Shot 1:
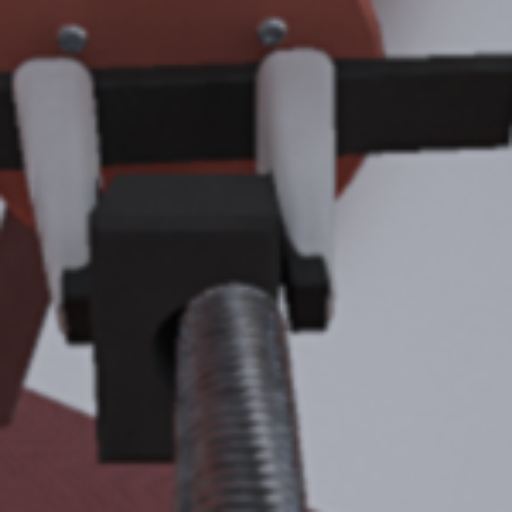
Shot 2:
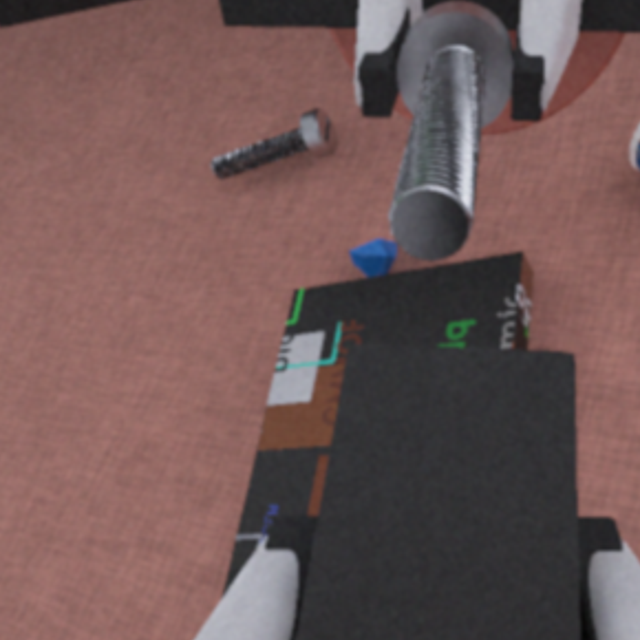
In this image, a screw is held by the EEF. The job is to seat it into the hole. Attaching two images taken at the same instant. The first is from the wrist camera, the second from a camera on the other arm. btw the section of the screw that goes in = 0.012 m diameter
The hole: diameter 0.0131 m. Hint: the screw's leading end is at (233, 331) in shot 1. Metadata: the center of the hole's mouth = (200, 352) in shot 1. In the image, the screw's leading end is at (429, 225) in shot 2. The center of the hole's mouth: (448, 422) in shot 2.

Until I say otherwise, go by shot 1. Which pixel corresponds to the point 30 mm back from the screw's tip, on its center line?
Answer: (239, 493)
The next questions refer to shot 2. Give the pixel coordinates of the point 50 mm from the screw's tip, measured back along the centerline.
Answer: (452, 93)
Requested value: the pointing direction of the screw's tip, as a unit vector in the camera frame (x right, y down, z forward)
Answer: [-0.08, 0.67, -0.73]
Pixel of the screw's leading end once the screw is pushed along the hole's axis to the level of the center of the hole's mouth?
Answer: (411, 379)
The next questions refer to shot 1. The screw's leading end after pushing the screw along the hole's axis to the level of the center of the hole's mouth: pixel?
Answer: (232, 283)
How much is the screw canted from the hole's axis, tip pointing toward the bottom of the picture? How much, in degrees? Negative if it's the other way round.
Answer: -15
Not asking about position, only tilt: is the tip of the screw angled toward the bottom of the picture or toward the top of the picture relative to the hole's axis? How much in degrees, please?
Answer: Up, 15°
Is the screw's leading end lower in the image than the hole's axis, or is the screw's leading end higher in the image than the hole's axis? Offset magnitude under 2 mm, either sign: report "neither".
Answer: Higher
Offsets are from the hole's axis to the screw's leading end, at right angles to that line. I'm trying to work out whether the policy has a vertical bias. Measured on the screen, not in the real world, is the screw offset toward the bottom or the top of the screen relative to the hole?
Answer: Top
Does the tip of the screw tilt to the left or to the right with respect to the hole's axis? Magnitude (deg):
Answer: Left, 1°
